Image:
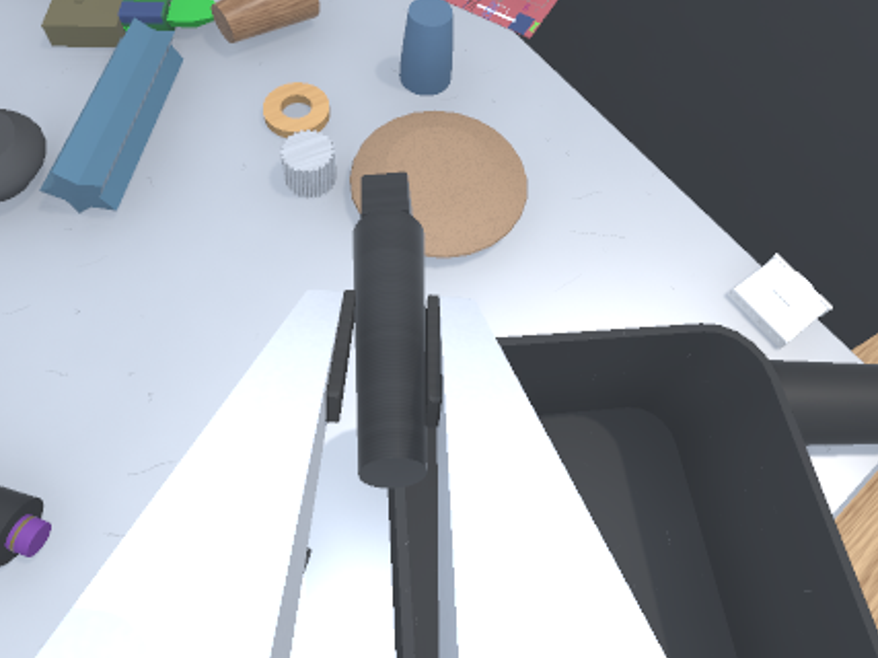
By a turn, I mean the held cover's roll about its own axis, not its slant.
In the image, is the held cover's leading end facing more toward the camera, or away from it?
Away

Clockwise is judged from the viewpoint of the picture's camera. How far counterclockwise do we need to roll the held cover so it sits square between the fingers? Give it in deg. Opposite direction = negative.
-9

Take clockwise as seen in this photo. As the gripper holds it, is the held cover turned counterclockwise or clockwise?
Counterclockwise

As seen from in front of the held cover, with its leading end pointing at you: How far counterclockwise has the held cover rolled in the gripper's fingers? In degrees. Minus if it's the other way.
-9
